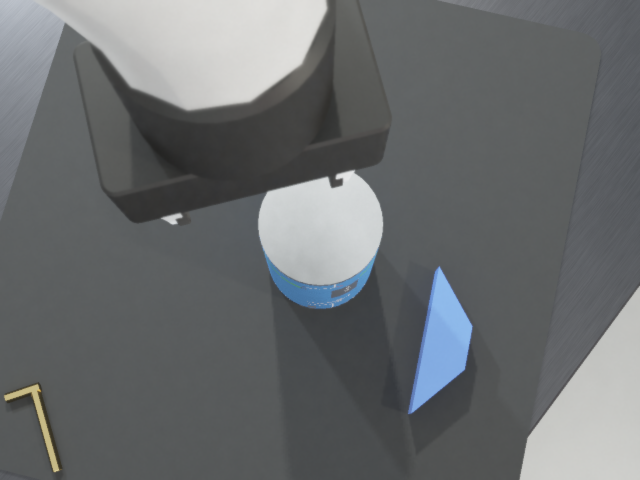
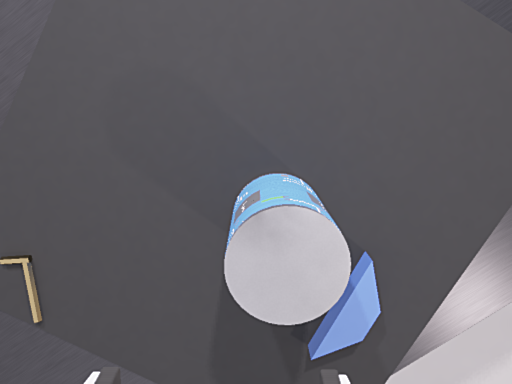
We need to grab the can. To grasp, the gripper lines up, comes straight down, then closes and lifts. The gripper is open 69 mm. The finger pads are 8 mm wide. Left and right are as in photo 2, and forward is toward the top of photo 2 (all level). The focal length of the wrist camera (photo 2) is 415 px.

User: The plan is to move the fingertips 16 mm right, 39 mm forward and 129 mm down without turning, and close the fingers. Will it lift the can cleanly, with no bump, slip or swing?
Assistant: No.
